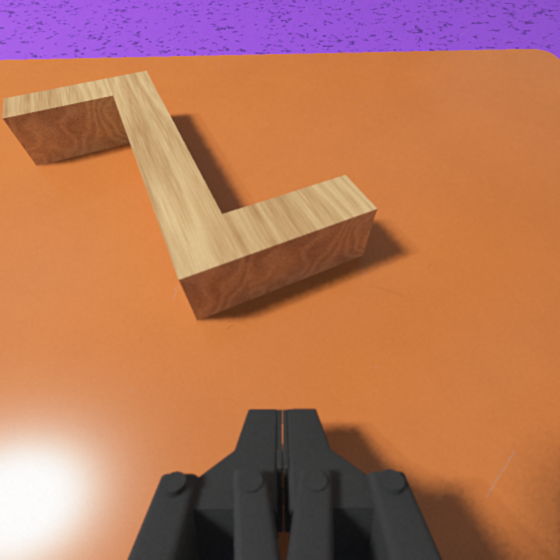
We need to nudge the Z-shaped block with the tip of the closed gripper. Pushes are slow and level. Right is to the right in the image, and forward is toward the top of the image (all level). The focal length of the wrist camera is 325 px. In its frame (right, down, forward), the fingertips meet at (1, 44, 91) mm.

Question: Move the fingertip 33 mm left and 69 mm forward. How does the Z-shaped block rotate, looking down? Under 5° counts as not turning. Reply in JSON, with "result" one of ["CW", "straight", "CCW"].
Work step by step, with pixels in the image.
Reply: The push goes from (282, 438) to (200, 251).
In the image, it goes mostly up.
The center of mass is at (166, 169).
The push's line passes through the center of mass.
Pushing up, through the center of mass, slides it with almost no turn.
Answer: {"result": "straight"}
